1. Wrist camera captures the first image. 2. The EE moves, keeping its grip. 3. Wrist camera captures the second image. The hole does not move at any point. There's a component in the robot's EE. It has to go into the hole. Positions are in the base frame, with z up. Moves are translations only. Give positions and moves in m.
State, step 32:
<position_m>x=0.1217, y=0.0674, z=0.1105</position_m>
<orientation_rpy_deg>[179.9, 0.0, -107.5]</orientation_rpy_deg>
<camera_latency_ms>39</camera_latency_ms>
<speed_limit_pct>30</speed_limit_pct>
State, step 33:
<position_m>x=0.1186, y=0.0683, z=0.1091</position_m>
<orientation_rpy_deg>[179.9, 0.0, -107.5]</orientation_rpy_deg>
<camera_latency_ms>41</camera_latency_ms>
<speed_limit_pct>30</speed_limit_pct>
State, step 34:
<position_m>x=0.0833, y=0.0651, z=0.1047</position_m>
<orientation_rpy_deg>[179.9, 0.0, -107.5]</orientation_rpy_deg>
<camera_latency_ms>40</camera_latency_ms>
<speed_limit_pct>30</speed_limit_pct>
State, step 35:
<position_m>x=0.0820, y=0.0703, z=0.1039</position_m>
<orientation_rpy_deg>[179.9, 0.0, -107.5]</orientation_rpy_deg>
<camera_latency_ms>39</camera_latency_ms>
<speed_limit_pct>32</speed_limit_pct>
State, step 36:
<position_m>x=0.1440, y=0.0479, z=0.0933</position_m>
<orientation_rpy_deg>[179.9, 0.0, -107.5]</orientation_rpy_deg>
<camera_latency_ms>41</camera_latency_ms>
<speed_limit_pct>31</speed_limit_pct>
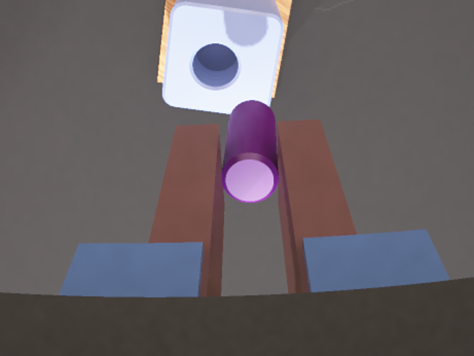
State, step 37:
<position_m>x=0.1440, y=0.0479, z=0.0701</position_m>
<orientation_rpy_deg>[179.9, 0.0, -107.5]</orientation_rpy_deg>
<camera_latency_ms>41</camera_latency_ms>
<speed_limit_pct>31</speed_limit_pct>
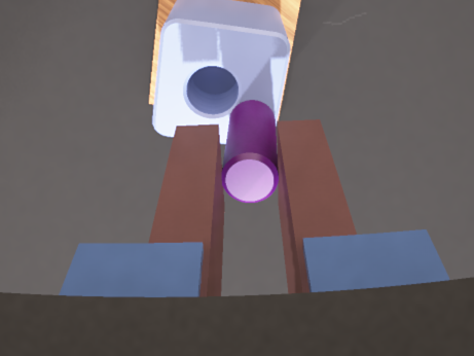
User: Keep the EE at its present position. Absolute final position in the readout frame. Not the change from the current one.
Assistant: x=0.1440, y=0.0479, z=0.0701
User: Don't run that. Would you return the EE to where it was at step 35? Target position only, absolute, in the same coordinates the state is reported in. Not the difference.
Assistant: x=0.0820, y=0.0703, z=0.1039
